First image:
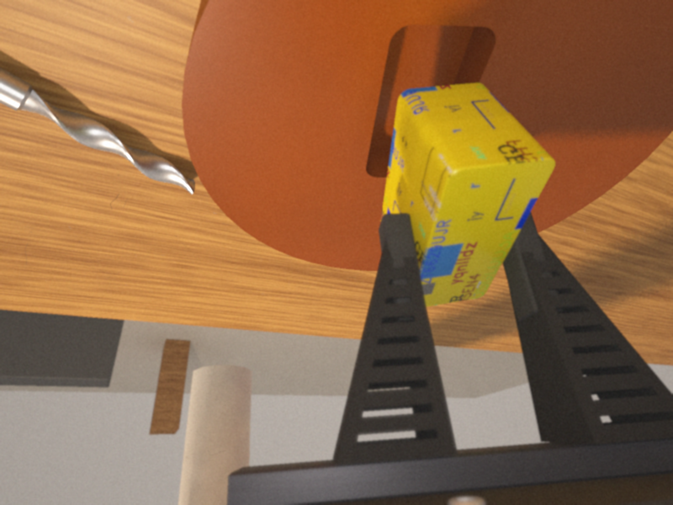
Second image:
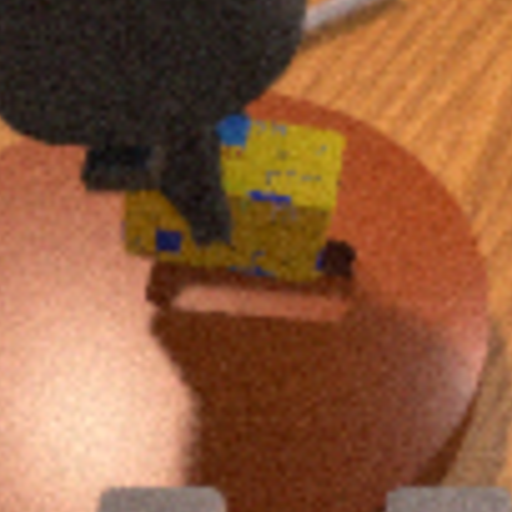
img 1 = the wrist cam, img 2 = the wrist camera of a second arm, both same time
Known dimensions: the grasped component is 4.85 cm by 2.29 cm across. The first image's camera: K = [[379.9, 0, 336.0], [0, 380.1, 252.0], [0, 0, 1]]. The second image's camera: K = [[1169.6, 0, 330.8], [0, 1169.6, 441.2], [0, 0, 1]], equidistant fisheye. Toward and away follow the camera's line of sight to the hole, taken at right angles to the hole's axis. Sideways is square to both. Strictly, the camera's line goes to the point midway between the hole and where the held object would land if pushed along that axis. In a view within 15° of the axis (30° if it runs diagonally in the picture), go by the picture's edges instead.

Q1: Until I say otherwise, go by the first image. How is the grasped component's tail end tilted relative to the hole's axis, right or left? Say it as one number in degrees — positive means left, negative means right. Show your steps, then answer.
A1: Leading end at (425, 167)
30 mm back along its center line: (467, 242)
If it were straight, that would be at (448, 255)
The difference has a component of 22.1 px right
At about 4.27 px/mm, that's 22.1 / 4.27 = 5.2 mm
Its tail end leans asin(5.2 / 30) = 10° that way, so its leading end points left
So: -10
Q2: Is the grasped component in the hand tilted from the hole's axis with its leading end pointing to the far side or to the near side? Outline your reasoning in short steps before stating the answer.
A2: If it were straight, the grasped component would be seen about 49° from end-on
It's seen about 44° from end-on
Its tail end leans 49 - 44 = 5° to the near side, so its leading end points to the far side
So: Far side
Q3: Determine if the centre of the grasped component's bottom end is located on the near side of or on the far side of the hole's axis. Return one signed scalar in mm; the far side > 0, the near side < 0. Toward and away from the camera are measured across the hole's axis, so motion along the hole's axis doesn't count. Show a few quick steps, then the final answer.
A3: The first image: leading end at (425, 167), hole at (420, 116)
The second image: leading end at (225, 231), hole at (250, 272)
Let g be the gap along the axis, d the offset away from the first image's camera, and s the offset to the right in the first image
s ≈ -2.5 mm
In the first image it looks 13.9 mm out along the axis: 0.67 g + 0.74 d + 0.01 s = 13.9
In the second image it looks -5.3 mm across the axis (right is positive): -0.98 d + 0.21 s = -5.3
Solving: g = 15.4 mm, d = 4.9 mm
So: 4.9
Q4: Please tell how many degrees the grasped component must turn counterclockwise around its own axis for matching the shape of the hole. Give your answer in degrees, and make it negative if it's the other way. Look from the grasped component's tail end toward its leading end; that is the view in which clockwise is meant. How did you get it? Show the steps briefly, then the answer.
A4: Across its leading end, its midline runs from (387, 171) to (462, 163)
Matched to the hole, that would run from (387, 170) to (461, 164)
So it's rolled about 2° counterclockwise
So: -2
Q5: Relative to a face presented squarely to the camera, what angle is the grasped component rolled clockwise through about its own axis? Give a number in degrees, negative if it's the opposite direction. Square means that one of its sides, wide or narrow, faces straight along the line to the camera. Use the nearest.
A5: 33
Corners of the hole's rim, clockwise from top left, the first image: (393, 23), (502, 27), (438, 177), (363, 177)
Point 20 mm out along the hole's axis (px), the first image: (434, 165)
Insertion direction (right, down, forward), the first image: [-0.07, -0.85, 0.52]
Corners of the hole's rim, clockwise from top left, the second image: (162, 226), (358, 241), (346, 323), (140, 305)
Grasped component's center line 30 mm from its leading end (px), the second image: (233, 158)
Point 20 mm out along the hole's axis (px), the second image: (245, 220)
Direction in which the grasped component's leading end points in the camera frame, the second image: [-0.14, 0.40, 0.91]
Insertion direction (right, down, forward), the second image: [0.01, 0.52, 0.85]
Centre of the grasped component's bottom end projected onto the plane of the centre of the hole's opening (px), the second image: (230, 270)
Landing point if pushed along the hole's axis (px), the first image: (415, 131)
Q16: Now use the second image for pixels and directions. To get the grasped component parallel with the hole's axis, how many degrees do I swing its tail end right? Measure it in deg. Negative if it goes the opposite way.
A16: -8
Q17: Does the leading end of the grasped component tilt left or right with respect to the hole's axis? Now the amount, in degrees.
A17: Left, 8 deg
